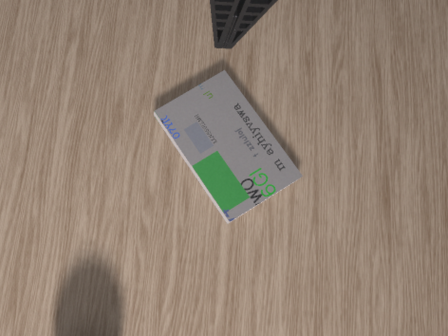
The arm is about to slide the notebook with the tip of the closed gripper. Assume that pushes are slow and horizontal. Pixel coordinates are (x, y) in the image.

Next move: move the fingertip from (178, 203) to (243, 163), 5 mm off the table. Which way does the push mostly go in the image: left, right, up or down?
right

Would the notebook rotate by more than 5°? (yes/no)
yes
